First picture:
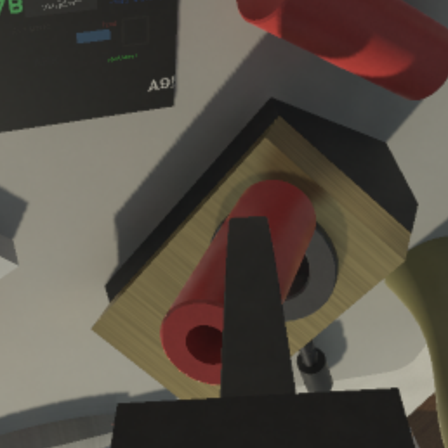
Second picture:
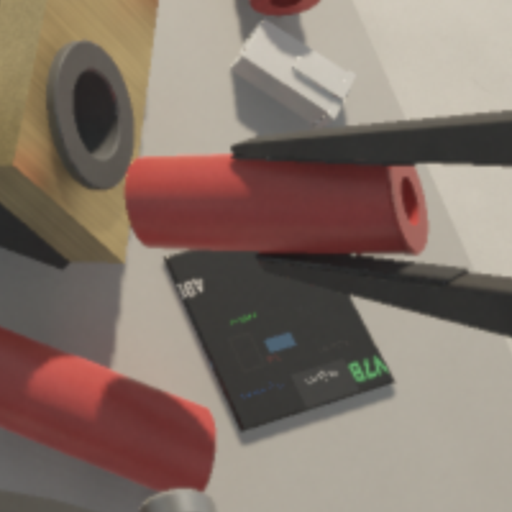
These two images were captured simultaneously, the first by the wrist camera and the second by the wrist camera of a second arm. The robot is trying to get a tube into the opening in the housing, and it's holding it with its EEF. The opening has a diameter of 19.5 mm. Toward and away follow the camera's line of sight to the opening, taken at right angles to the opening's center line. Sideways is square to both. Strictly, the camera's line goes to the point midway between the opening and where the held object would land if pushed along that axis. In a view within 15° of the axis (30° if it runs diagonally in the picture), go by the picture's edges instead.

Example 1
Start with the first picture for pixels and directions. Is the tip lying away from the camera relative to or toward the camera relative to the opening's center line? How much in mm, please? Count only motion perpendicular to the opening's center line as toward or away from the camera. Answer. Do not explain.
toward, 19 mm
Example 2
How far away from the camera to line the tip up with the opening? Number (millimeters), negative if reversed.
+19
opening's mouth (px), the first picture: (271, 267)
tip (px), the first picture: (275, 217)
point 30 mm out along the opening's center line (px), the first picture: (240, 333)
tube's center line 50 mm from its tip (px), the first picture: (213, 335)
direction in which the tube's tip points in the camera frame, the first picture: [0.24, -0.54, 0.81]
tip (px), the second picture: (147, 202)
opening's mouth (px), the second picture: (97, 113)
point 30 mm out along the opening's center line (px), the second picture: (221, 102)
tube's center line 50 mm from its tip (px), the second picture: (390, 200)
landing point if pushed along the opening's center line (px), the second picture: (109, 203)
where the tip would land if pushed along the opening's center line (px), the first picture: (284, 200)
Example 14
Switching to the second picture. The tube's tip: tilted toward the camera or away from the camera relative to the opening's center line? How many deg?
0°
